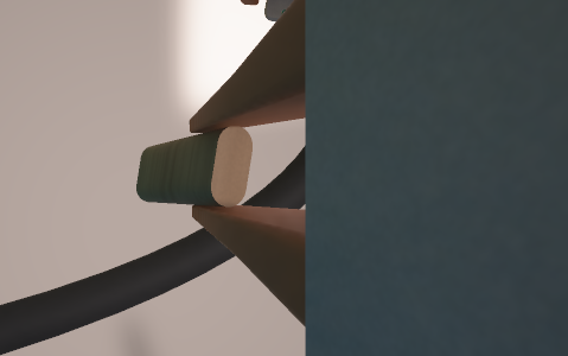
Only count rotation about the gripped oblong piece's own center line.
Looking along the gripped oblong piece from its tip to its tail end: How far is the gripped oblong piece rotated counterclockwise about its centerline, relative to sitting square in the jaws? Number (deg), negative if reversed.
13
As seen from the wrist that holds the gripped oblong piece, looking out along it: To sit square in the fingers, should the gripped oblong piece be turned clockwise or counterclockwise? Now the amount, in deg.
13 degrees counterclockwise
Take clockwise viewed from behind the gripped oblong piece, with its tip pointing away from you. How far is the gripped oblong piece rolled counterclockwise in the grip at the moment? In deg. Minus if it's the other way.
-13
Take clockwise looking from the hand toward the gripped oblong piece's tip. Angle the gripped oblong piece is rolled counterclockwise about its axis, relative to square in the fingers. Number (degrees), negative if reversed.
-13
